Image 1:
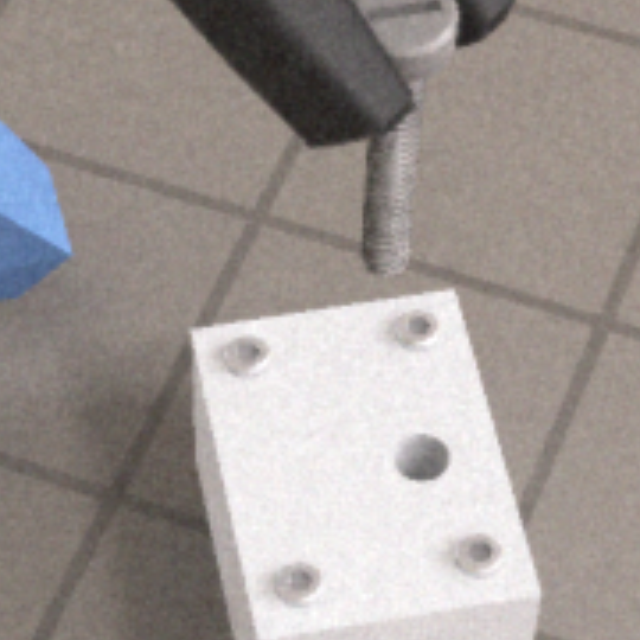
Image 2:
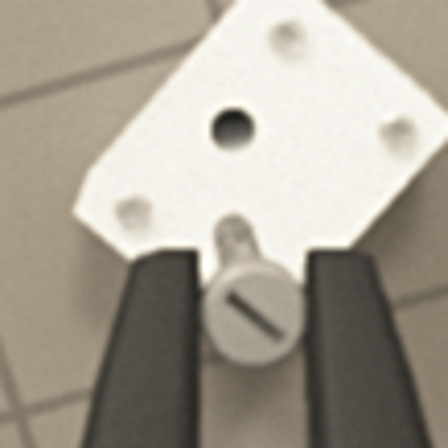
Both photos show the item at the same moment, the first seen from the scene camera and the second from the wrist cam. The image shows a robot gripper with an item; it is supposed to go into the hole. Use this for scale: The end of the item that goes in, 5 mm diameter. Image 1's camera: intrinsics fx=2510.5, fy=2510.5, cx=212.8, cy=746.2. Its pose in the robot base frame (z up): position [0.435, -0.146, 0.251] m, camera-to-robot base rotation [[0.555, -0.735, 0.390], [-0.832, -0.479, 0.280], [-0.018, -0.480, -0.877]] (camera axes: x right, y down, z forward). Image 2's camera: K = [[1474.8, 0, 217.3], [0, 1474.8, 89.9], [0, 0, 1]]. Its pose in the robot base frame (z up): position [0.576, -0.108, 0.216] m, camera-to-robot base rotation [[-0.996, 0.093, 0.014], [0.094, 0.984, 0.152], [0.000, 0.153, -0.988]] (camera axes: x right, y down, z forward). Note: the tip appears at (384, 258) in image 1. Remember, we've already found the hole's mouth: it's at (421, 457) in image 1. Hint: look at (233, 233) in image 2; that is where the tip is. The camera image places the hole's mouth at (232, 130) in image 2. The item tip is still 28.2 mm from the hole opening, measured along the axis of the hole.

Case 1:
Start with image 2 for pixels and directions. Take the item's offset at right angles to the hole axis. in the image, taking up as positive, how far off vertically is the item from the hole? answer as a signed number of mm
-6.7 mm
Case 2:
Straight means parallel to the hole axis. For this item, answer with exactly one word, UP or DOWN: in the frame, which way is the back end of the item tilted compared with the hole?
UP
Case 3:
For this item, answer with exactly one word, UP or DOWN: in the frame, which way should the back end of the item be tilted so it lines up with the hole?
DOWN
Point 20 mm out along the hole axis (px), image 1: (431, 343)
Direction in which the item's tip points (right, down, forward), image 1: [0.01, 0.43, 0.90]
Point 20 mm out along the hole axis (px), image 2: (234, 160)
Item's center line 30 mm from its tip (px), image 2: (250, 300)
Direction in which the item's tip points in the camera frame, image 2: [-0.04, -0.11, 0.99]
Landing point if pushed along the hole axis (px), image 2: (231, 180)
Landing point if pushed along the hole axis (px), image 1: (373, 425)
